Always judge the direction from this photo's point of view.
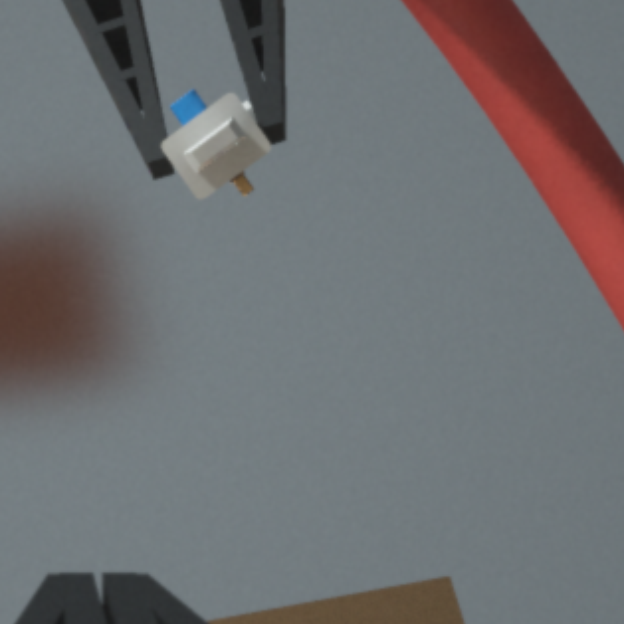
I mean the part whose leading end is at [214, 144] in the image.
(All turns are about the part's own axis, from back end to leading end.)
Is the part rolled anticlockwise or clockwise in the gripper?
anticlockwise
